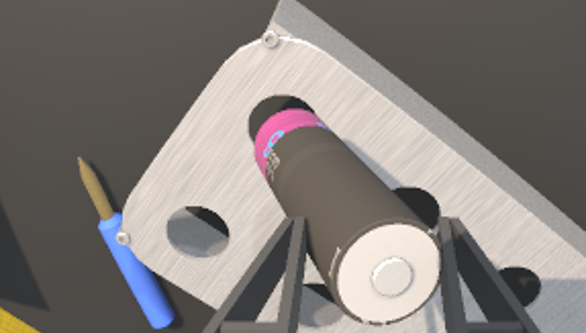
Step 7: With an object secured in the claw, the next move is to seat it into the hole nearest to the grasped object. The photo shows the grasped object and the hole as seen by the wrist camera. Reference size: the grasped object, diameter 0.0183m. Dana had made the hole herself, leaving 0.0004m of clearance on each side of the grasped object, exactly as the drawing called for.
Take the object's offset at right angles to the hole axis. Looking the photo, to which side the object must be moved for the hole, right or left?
Left
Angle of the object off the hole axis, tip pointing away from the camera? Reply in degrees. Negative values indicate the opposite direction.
13
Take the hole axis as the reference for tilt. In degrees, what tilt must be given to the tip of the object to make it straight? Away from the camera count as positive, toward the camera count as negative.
-13°
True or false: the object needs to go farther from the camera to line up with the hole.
True
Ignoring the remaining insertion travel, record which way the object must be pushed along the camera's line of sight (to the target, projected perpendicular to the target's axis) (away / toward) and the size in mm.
Away, 6.5 mm
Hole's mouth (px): (283, 128)
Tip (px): (292, 146)
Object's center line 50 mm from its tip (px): (359, 234)
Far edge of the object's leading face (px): (286, 183)
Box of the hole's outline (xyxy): [247, 94, 319, 160]
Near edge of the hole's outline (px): (290, 95)
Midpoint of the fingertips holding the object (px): (371, 234)
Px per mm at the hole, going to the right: 3.8
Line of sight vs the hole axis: 26°
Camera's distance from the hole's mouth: 18.7 cm
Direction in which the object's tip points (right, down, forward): [-0.32, -0.42, 0.85]
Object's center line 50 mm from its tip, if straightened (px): (267, 277)
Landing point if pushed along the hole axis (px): (300, 108)
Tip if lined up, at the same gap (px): (274, 168)
